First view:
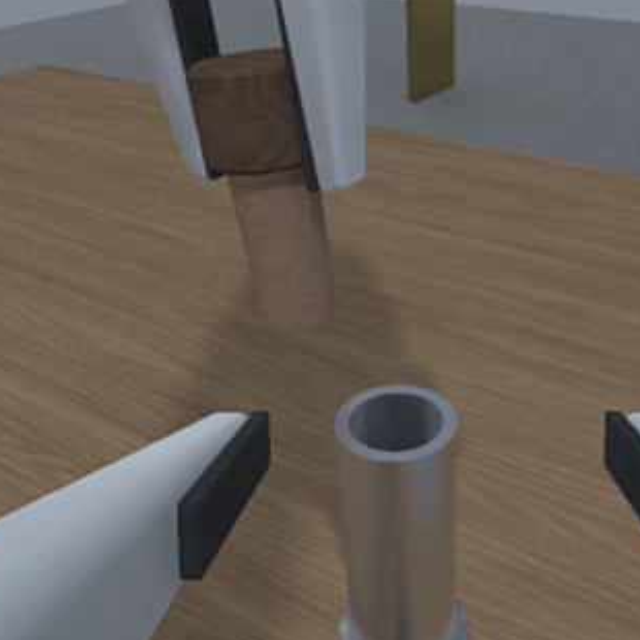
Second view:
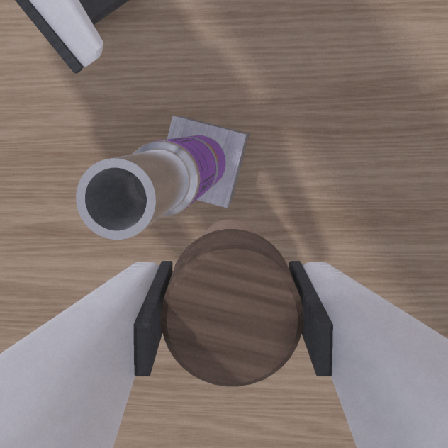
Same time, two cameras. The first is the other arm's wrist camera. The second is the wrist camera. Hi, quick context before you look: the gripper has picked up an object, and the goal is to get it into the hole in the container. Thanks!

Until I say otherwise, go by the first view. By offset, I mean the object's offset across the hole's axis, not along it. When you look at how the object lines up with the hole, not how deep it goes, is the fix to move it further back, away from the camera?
No

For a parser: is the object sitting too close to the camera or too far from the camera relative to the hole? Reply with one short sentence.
It is too far from the camera.

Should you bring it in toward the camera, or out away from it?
In toward the camera

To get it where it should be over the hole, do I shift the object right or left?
right

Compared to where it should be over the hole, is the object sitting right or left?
left

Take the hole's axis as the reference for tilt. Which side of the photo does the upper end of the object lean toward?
The left.

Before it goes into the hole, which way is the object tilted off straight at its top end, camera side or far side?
Far side

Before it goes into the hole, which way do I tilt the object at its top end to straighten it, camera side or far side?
Camera side
